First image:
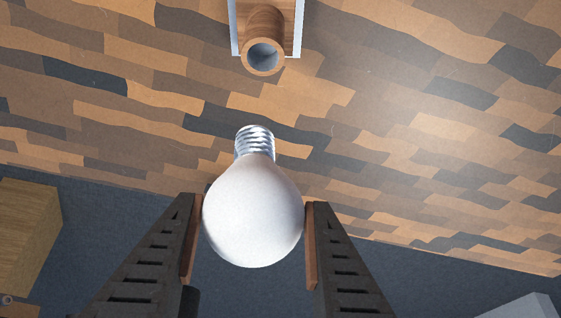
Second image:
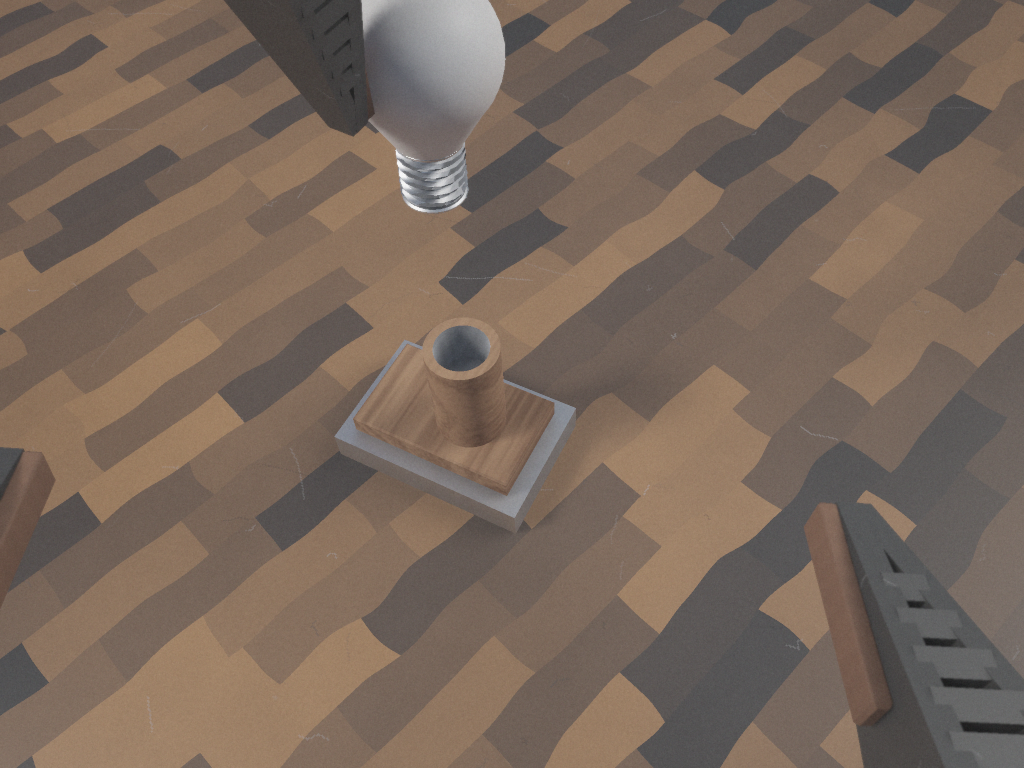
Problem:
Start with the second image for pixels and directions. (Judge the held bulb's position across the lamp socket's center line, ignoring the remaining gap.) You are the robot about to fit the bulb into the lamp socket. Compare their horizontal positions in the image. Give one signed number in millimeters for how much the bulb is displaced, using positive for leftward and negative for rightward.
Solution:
+0.8 mm
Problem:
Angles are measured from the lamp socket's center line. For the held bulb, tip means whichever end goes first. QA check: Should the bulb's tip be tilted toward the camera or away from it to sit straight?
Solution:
The tip should be tilted 2° away from the camera.
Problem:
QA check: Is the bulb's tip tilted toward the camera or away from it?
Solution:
The tip is tilted 2° toward the camera.
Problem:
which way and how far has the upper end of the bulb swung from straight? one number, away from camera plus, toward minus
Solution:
+2°
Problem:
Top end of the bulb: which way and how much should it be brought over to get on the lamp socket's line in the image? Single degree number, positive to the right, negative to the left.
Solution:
-2°
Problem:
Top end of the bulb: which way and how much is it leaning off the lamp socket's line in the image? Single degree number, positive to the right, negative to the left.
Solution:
2°
